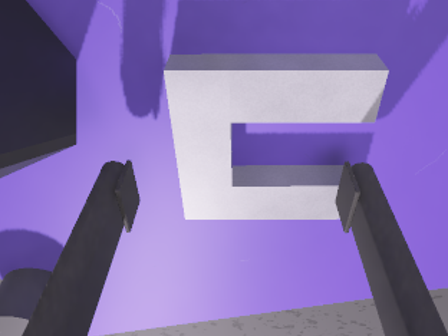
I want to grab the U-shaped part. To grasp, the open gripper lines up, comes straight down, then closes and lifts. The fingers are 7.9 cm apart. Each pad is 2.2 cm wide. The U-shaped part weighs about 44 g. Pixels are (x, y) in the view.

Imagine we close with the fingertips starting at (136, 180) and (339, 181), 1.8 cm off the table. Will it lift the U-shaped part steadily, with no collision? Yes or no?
No
